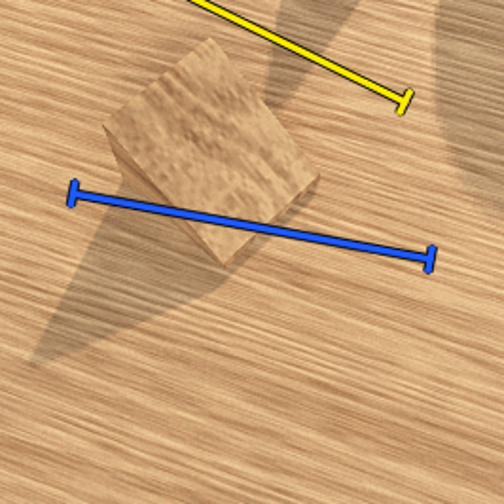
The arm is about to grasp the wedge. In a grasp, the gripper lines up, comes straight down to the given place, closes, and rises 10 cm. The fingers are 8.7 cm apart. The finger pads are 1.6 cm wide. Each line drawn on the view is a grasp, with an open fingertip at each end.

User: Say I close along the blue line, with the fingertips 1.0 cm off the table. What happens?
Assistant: It slips out as the fingers close.
